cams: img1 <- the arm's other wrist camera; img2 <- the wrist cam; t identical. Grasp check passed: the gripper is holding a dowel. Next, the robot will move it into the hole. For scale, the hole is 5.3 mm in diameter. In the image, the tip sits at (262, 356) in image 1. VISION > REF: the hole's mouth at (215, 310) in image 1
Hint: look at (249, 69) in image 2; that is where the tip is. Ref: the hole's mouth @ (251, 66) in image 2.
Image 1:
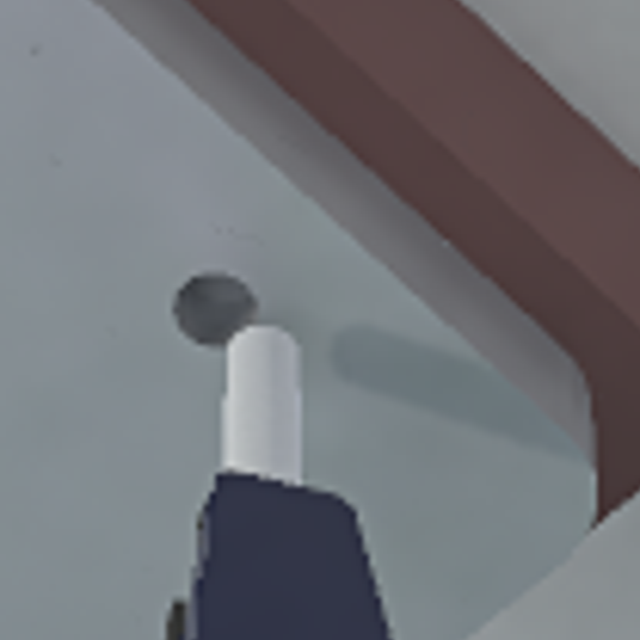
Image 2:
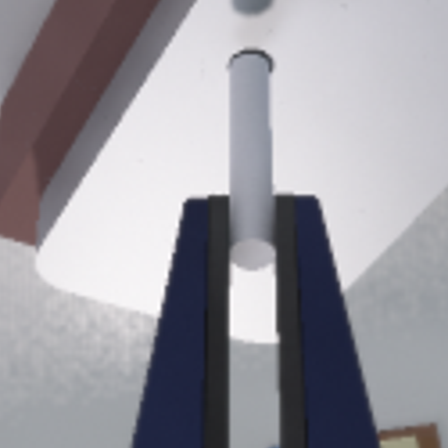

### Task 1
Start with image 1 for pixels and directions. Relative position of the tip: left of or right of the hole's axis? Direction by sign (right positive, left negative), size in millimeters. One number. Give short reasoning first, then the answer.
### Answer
Tip at (262, 356), hole at (215, 310)
Gap along the axis ≈ 4.0 mm
Pushed straight in, it lands at (268, 321)
Its miss has a component of 53.4 px right
Scale that way ≈ 16.21 px/mm
Offset = 53.4 / 16.21 = 3.3 mm
=> 3.3
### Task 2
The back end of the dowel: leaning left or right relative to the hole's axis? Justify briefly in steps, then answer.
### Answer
Tip at (262, 356)
10 mm back along its center line: (263, 450)
If it were straight, that would be at (248, 451)
The difference has a component of 14.7 px right
At about 17.63 px/mm, that's 14.7 / 17.63 = 0.8 mm
Its back end leans asin(0.8 / 10) = 5° that way, so its tip points left
=> Right
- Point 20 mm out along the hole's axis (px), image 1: (179, 501)
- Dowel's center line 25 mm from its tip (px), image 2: (252, 236)
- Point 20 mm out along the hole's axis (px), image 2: (258, 201)
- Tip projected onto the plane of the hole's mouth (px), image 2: (248, 44)
